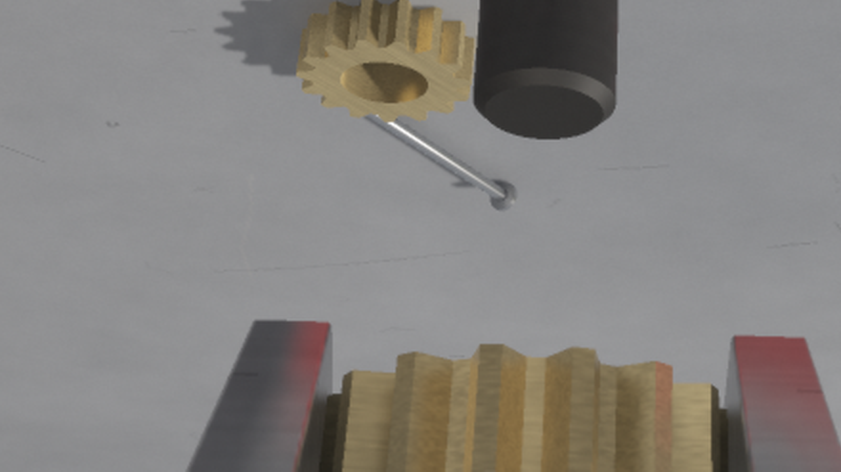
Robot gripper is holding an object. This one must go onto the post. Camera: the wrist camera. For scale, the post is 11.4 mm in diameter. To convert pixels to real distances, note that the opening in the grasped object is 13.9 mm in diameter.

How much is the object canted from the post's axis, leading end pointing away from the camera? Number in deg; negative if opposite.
0
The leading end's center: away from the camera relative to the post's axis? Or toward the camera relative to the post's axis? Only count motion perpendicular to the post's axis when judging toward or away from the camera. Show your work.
Leading end at [529, 411], post at [544, 113]
Gap along the axis ≈ 25.3 mm
Pushed straight on, it lands at [545, 88]
Its miss has a component of 24.6 px toward the camera
Scale that way ≈ 5.88 px/mm
Offset = 24.6 / 5.88 = 4.2 mm
So: toward
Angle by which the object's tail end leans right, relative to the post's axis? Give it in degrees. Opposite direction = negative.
0
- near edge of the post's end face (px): [545, 85]
